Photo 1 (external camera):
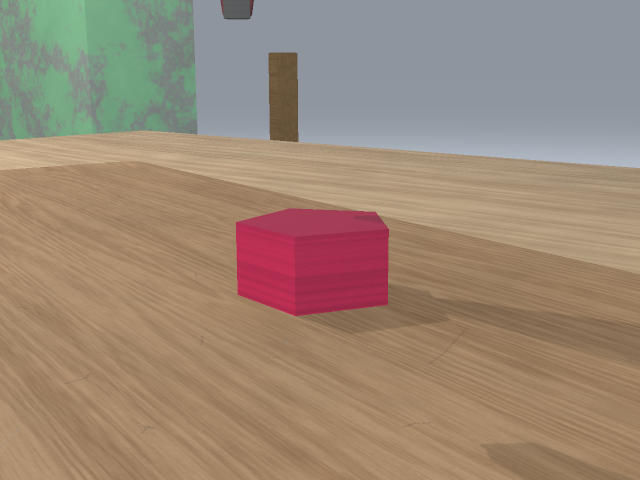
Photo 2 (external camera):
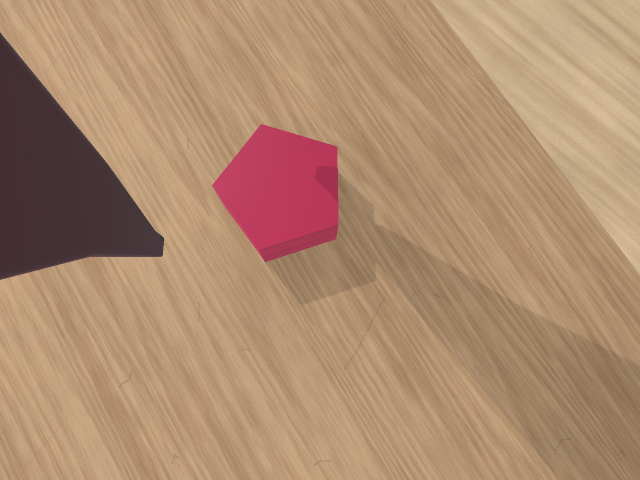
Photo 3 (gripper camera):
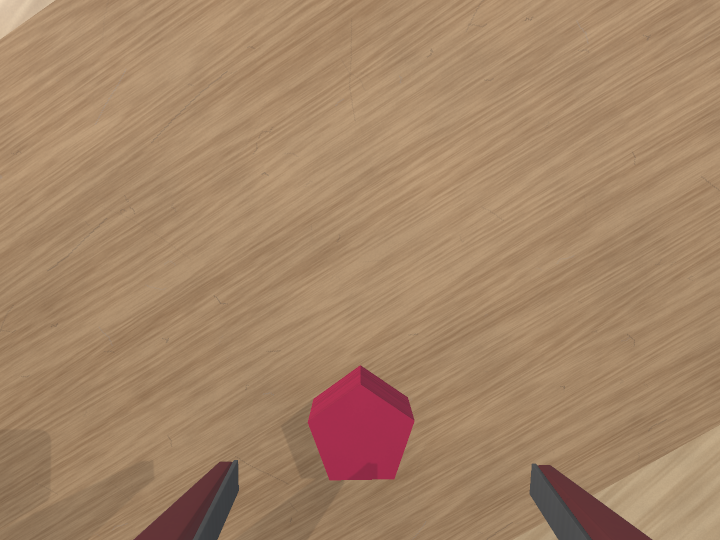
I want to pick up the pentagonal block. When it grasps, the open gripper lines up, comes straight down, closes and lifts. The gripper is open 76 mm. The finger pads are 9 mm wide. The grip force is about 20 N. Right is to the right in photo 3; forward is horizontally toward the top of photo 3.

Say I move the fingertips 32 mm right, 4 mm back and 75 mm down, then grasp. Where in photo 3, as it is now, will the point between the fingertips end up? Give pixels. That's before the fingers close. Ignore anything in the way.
[443, 376]

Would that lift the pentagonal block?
No.

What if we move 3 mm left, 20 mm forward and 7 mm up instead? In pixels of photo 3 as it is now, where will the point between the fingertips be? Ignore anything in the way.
[375, 416]

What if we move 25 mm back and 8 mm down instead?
[382, 539]

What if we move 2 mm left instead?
[375, 476]
